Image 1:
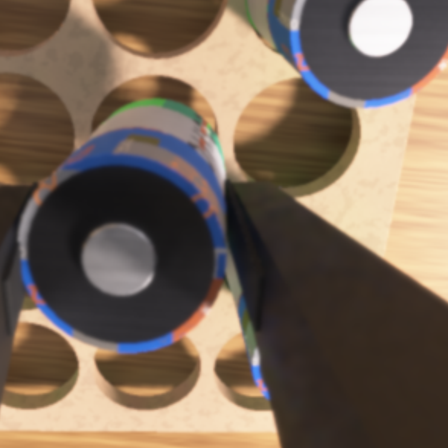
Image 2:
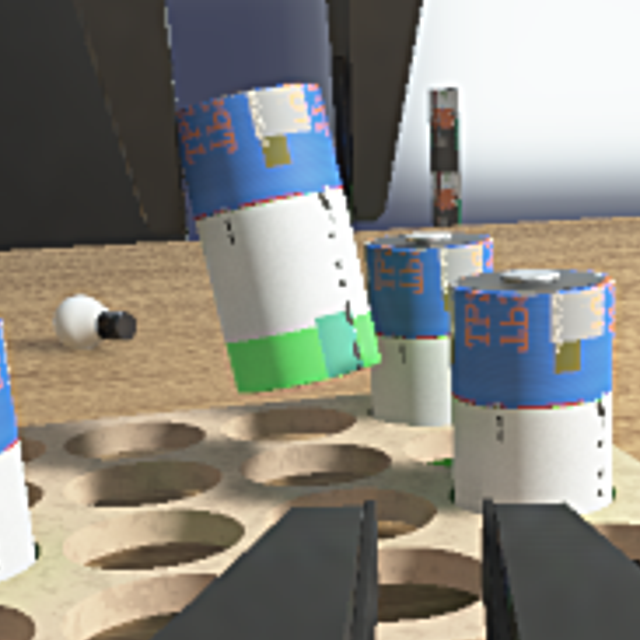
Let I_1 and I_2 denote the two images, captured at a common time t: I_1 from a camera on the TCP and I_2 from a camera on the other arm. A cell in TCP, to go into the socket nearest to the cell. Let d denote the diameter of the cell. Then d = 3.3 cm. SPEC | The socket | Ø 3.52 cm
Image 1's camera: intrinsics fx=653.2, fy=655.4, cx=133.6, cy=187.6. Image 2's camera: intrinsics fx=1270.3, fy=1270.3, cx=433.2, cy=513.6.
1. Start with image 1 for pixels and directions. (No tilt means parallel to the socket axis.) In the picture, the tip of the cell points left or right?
right
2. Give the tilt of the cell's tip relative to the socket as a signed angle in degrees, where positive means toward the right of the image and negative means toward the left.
+6.8°
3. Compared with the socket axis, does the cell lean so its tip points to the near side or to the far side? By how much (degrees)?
9.5 degrees to the far side
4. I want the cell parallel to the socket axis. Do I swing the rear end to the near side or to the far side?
Far side
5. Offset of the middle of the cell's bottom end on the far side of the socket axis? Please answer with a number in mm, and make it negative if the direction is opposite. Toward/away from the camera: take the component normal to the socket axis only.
-0.1
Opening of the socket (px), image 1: (154, 138)
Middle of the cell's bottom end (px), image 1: (156, 166)
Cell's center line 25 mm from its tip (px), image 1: (145, 194)
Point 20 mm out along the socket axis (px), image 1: (157, 165)
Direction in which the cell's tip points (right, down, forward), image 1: [0.13, -0.26, 0.96]
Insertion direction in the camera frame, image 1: [-0.01, -0.41, 0.91]
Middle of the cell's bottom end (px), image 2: (309, 377)
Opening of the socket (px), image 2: (315, 463)
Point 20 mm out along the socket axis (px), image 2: (310, 379)
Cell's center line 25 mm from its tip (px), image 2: (283, 267)
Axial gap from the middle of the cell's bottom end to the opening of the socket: 20.4 mm
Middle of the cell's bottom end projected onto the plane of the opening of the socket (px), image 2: (315, 463)
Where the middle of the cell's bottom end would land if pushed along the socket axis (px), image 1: (153, 137)
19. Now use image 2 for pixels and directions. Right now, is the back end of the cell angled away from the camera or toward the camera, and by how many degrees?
Away from the camera, 7.1 degrees
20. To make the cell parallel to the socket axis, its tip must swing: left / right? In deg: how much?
9.3 degrees left
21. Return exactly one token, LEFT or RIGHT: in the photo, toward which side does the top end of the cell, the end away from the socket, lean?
LEFT
